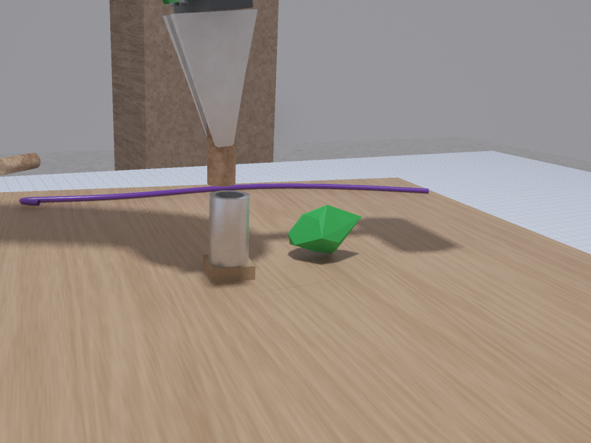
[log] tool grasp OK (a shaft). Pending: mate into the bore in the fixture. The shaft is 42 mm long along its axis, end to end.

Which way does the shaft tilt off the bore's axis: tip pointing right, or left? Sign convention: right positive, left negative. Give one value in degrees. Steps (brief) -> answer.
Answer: Tip at (221, 183)
10 mm back along its center line: (221, 165)
If it were straight, that would be at (221, 165)
The difference has a component of 0.3 px left
At about 1.88 px/mm, that's 0.3 / 1.88 = 0.2 mm
Its rear end leans asin(0.2 / 10) = 1° that way, so its tip points right
Final answer: 1
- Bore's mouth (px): (229, 194)
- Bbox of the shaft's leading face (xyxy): [207, 180, 235, 186]
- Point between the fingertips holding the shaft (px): (220, 143)
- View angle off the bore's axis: 77 degrees
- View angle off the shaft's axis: 78 degrees
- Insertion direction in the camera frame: [-0.04, 0.96, 0.27]
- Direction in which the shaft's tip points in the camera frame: [-0.03, 0.96, 0.27]
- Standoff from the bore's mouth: 6.4 mm
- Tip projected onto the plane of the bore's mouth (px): (221, 195)
